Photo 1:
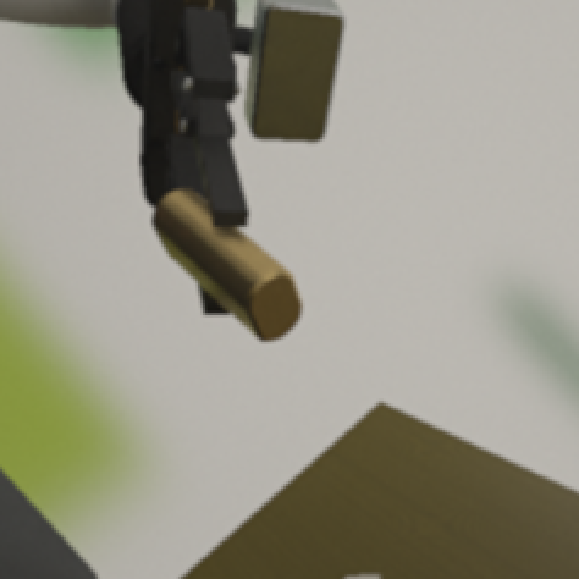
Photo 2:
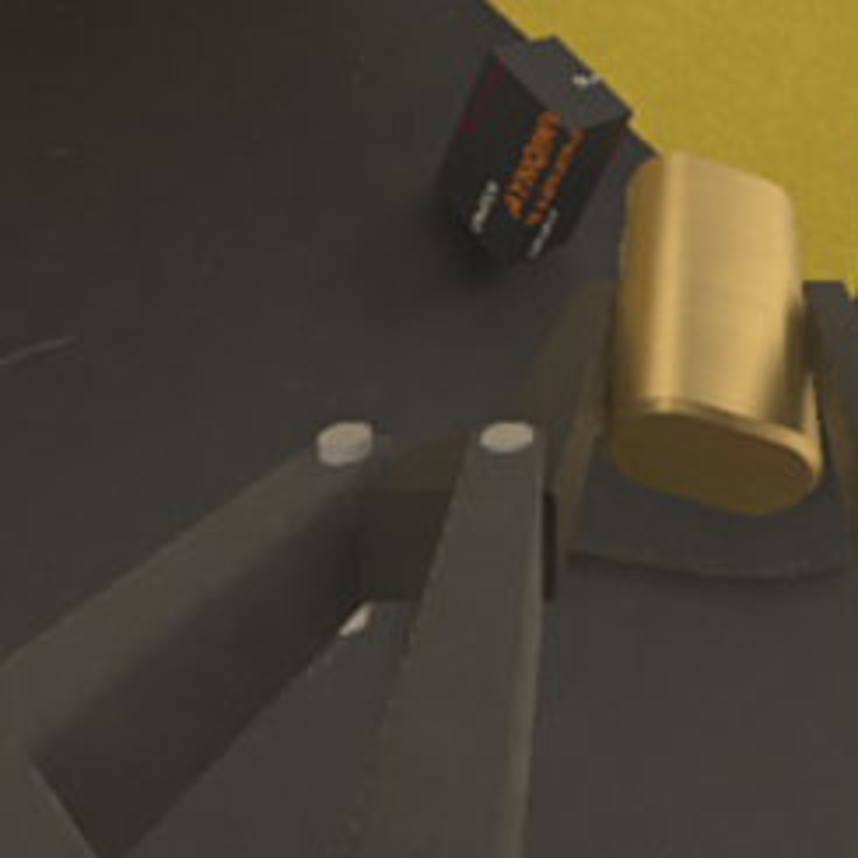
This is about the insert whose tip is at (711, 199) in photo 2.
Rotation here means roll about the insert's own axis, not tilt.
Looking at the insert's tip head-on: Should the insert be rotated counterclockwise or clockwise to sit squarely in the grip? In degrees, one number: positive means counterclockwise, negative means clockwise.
-24.7
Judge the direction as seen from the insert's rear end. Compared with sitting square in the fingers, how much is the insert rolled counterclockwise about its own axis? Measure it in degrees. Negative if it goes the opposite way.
-24.7
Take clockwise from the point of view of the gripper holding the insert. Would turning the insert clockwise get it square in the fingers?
No
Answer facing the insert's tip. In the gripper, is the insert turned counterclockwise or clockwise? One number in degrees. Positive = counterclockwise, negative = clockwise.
24.7
